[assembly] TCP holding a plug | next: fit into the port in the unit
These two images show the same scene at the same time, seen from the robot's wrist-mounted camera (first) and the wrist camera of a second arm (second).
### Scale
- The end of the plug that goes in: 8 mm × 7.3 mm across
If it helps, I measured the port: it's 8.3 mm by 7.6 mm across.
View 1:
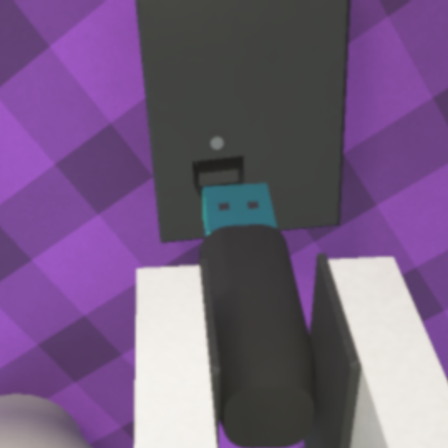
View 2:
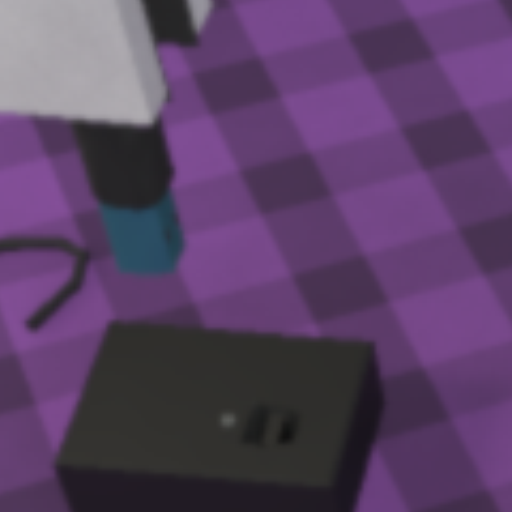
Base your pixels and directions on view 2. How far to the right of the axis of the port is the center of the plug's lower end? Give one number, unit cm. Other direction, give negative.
-1.0

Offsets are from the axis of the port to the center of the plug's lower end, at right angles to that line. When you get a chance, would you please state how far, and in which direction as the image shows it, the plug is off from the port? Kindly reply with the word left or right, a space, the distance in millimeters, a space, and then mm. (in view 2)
left 10 mm

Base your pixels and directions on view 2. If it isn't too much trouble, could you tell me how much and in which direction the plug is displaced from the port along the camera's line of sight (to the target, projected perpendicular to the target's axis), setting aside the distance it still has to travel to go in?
5 mm away from the camera

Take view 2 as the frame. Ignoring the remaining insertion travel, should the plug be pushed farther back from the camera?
No.

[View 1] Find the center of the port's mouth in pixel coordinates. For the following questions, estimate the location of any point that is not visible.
x=219, y=180

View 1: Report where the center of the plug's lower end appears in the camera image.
x=234, y=209

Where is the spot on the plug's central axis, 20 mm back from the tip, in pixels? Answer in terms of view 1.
x=248, y=296

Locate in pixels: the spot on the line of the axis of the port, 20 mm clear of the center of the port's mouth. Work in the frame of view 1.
x=228, y=243

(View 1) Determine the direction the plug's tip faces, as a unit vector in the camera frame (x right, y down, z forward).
[0.04, -0.65, 0.76]

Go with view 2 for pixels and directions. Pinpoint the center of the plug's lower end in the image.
x=154, y=257

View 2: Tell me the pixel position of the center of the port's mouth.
x=272, y=425

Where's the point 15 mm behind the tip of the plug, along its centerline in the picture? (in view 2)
x=129, y=166

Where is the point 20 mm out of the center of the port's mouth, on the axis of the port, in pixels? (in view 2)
x=247, y=322

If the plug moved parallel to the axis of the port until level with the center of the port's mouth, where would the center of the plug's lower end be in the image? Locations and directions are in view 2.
x=199, y=417

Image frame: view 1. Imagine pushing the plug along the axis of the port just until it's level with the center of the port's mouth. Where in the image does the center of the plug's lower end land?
x=218, y=115

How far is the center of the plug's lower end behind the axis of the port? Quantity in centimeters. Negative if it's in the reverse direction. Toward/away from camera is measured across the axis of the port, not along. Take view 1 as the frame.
-1.1

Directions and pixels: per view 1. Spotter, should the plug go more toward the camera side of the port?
No

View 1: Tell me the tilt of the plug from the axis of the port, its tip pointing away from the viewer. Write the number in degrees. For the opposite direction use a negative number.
0
